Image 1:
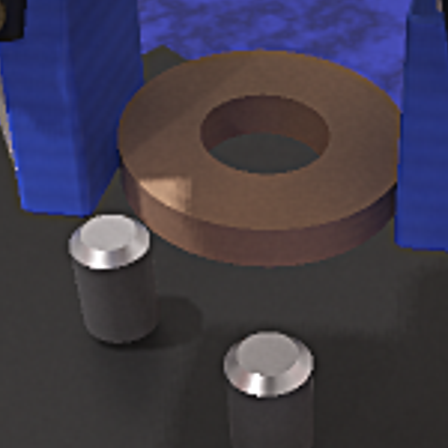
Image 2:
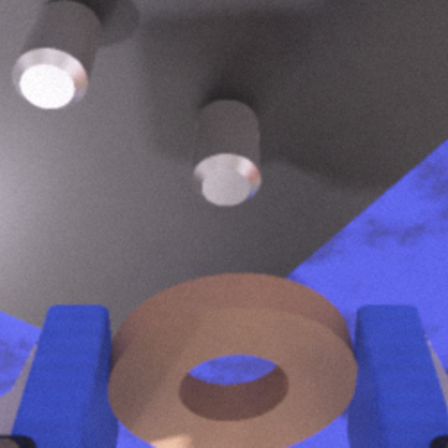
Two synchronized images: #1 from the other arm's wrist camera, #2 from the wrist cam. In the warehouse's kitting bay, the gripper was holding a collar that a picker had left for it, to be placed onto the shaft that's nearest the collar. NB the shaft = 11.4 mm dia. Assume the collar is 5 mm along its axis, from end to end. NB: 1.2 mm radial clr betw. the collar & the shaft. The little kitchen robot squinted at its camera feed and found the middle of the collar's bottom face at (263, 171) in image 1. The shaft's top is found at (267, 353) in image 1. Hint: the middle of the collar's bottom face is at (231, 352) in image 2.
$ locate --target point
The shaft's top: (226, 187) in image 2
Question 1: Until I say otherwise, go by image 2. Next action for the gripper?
Tilt the collar's back end 4° left, pivoting on its leading end. Move the collar 0.9 mm left and 0.9 mm closer to the camera. Then push it straight on.
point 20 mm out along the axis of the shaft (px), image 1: (261, 232)
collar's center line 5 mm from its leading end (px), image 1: (264, 134)
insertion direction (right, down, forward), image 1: [0.02, 0.67, 0.74]
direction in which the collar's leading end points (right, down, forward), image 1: [-0.04, 0.65, 0.76]
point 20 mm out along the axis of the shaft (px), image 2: (225, 288)
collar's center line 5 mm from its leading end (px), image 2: (234, 388)
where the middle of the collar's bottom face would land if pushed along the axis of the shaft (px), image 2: (231, 192)
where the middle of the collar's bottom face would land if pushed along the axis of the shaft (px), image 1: (273, 359)
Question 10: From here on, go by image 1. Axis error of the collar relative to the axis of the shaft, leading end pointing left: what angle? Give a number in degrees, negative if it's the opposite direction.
4
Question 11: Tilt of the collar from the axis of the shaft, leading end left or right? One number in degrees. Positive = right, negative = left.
-4
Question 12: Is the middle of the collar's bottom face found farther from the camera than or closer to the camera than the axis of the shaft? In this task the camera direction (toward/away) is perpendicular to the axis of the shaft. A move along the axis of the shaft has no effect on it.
closer
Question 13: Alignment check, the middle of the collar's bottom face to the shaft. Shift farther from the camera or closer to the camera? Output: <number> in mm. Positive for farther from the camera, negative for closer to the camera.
1.1
